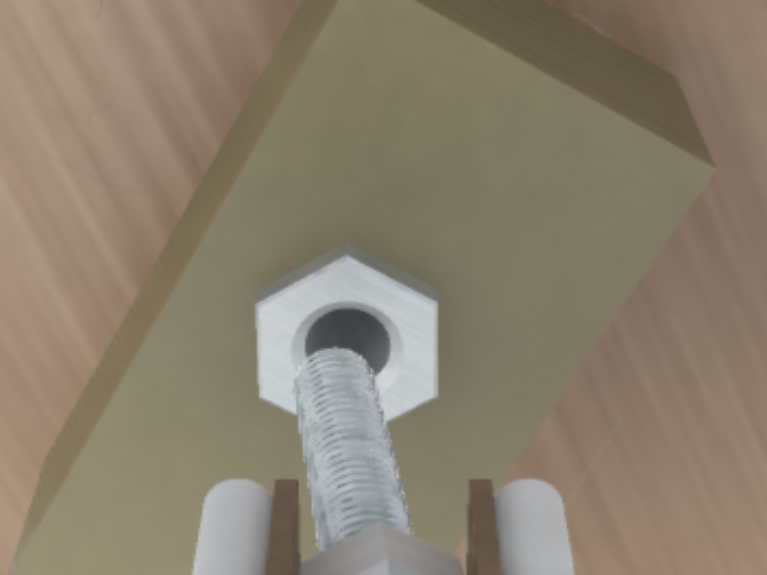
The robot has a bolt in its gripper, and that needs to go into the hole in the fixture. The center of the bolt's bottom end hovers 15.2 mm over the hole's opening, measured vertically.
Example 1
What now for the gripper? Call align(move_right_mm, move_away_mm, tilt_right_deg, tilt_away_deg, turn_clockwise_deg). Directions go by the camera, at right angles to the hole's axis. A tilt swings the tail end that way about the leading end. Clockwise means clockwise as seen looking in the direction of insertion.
align(1.2, 4.2, -7, 0, 0)
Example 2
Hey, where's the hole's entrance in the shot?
x=347, y=352
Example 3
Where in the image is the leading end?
x=333, y=383
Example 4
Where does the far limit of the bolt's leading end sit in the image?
x=332, y=418
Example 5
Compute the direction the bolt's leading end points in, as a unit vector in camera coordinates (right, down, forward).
[-0.12, -0.43, 0.89]
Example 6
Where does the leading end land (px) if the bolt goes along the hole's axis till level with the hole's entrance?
x=337, y=315
